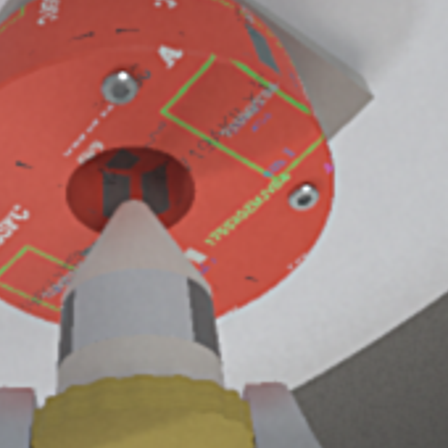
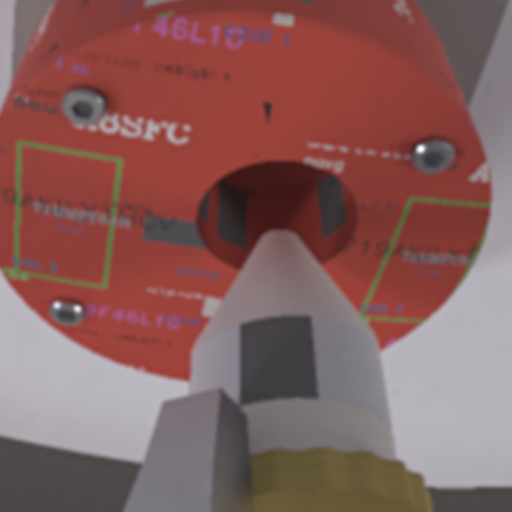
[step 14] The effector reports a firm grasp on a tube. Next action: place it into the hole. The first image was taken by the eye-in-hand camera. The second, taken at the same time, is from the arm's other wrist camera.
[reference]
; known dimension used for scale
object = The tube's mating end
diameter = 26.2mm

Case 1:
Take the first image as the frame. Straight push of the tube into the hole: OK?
Yes. It's lined up and straight, so guide it straight in.
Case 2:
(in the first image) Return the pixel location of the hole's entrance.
x=130, y=195
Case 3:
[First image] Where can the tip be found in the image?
x=133, y=212
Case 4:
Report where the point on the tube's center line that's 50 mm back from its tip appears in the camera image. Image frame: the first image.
x=142, y=439
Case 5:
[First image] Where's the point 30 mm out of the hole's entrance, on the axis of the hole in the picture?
x=135, y=312
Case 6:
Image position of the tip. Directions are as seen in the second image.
x=279, y=244
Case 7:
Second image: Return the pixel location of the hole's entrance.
x=277, y=222
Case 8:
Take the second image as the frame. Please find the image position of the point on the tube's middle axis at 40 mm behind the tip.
x=291, y=460
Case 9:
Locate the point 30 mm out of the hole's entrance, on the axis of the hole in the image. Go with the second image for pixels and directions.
x=285, y=368
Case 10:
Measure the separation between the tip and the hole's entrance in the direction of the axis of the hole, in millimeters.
4.9 mm
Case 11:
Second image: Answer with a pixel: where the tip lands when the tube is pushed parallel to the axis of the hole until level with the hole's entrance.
x=278, y=223
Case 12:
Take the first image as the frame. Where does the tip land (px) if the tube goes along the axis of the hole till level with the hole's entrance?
x=132, y=195
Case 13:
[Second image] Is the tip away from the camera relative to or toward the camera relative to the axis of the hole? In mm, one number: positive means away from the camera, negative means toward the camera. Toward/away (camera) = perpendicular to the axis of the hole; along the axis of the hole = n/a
0.3
